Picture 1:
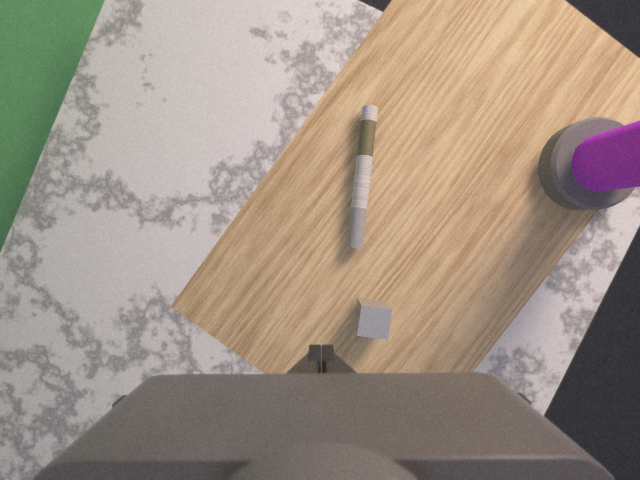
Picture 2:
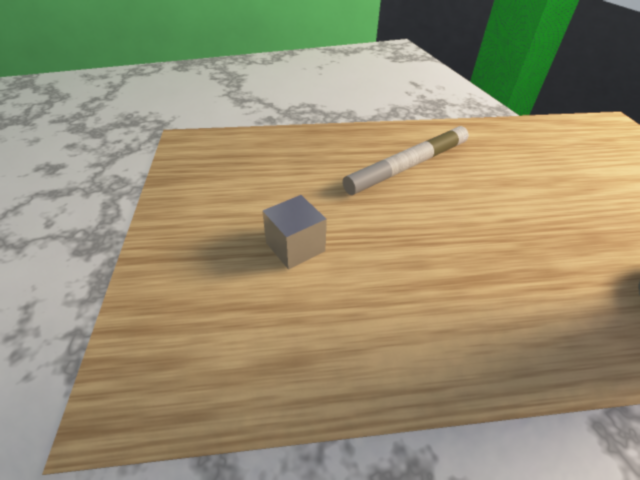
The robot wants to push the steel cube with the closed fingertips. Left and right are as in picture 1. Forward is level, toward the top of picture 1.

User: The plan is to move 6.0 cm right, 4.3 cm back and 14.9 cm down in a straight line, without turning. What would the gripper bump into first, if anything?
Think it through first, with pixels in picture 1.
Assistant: Path of the gripper's tip: (321, 353) to (381, 332)
Height above the table: 16.8 cm to 1.9 cm
After 15.4 cm, a finger hits the steel cube at (384, 329).
Answer: The steel cube
